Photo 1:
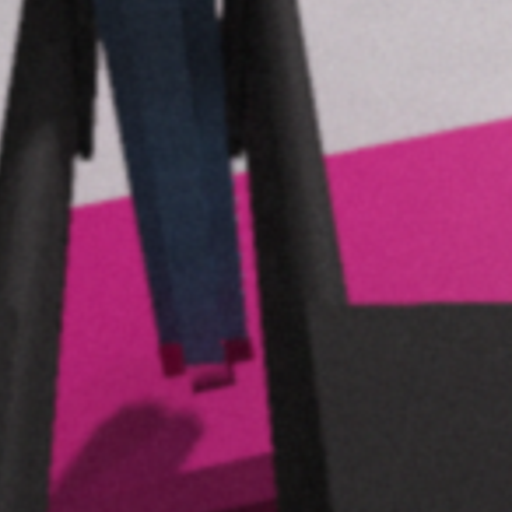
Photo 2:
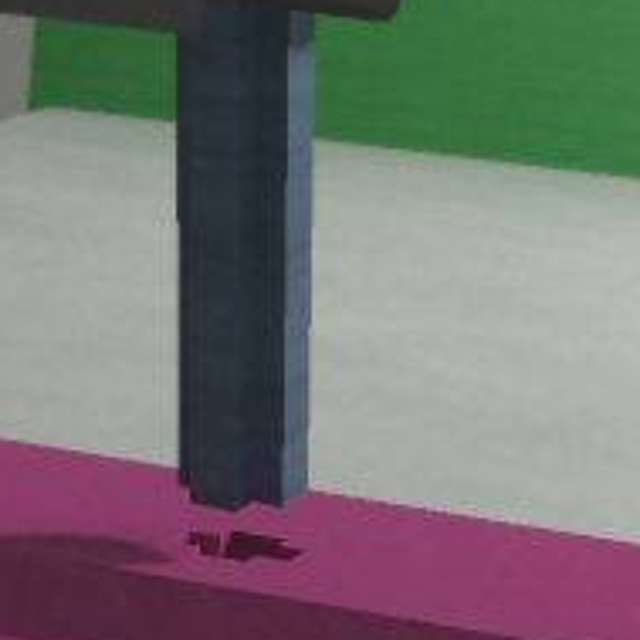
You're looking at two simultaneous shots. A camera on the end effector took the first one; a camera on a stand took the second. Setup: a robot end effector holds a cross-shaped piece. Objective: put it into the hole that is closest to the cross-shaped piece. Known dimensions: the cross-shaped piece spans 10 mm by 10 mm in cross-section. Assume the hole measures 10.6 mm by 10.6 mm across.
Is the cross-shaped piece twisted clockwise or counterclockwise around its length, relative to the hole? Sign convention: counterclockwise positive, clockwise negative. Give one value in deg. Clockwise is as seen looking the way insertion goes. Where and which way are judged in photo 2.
-10
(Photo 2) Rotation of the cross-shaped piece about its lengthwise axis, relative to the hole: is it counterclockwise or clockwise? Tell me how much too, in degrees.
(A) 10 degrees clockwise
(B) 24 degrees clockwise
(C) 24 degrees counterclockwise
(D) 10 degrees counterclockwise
A
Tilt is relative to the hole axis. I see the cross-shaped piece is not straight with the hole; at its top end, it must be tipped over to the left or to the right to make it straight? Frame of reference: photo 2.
It must be tipped to the right.
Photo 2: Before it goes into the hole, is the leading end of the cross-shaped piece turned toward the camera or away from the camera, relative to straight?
away
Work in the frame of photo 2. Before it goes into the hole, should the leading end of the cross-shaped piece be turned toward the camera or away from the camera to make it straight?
toward
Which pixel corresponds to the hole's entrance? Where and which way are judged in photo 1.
[206, 352]
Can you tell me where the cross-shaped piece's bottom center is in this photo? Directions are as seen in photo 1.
[202, 323]
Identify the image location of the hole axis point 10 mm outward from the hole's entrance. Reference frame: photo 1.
[197, 290]
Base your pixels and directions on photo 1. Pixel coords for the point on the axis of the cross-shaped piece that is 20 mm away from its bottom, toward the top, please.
[188, 222]
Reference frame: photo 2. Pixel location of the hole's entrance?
[237, 545]
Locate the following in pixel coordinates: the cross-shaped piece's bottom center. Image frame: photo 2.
[243, 488]
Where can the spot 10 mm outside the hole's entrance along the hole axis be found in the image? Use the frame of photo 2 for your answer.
[250, 429]
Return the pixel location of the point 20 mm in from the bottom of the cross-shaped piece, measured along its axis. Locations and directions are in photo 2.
[244, 260]
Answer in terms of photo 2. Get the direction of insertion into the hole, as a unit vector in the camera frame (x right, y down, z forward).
[-0.12, 0.98, 0.16]
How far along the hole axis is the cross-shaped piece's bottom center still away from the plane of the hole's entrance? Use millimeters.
5.0 mm
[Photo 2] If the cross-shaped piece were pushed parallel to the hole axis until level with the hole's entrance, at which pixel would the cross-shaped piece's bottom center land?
[236, 546]
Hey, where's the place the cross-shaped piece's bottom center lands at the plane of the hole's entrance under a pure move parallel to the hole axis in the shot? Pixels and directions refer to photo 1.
[206, 354]
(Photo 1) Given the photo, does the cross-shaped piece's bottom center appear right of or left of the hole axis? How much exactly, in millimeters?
0.0 mm
